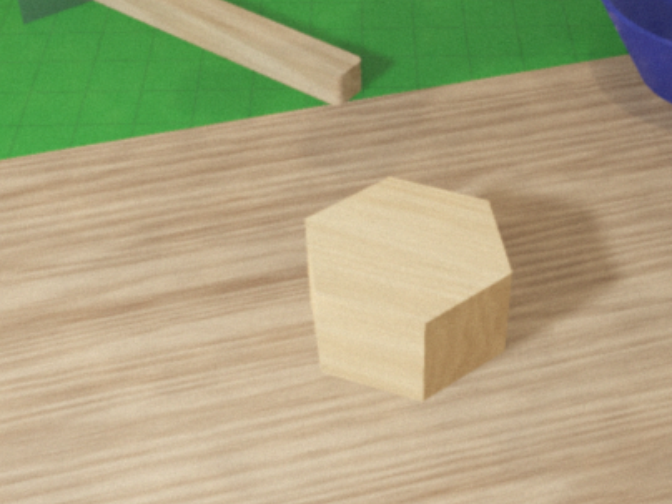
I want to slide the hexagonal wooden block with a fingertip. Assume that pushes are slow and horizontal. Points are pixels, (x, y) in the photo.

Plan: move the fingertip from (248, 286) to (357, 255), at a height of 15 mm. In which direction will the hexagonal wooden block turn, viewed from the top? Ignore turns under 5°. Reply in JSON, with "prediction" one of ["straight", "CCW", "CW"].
{"prediction": "CW"}
